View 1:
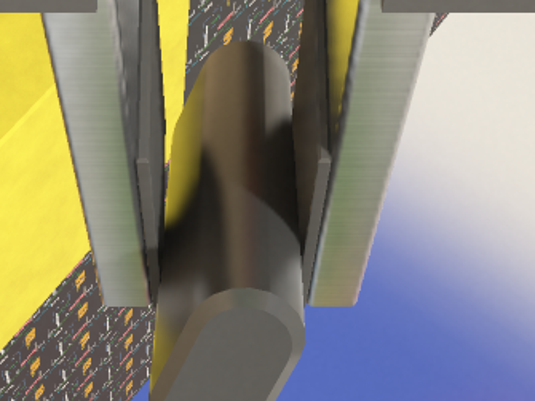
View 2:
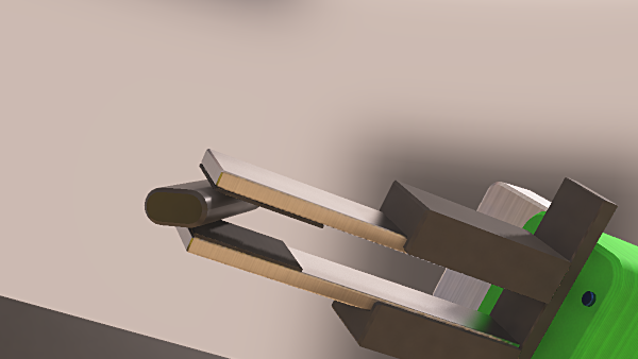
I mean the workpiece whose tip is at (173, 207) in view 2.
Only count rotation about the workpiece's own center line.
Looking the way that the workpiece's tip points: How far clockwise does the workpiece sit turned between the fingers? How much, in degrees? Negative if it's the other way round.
+23.2

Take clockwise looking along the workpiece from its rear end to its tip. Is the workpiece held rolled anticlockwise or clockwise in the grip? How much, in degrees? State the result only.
clockwise, 23.2°
